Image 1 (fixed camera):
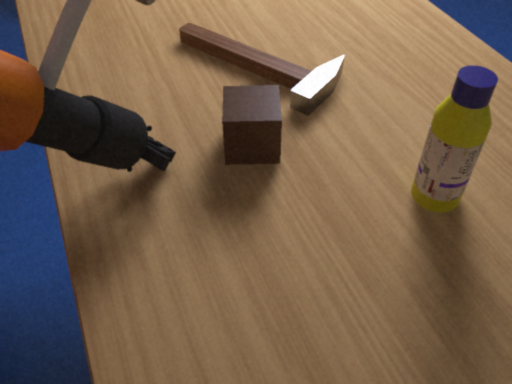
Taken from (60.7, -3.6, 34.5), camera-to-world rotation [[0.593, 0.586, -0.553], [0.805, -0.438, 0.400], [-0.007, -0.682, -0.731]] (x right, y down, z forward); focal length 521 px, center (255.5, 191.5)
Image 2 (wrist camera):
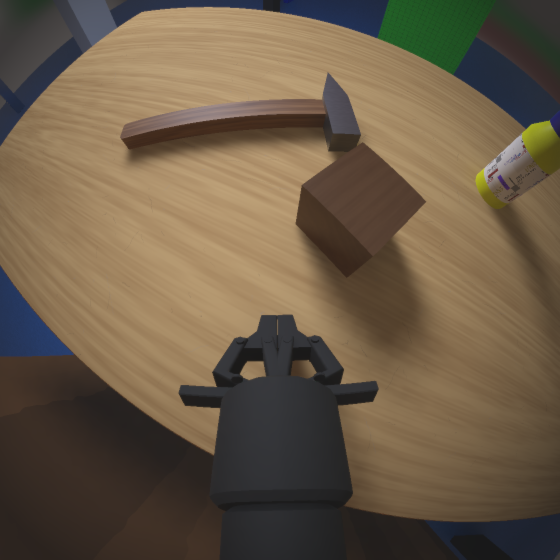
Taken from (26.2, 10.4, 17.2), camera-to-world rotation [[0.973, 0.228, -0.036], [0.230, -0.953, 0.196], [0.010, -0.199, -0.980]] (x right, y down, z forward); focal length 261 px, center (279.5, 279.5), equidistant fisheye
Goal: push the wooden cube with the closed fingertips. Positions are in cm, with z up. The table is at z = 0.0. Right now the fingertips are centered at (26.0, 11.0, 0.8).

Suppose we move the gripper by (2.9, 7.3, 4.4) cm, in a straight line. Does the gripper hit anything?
Yes.
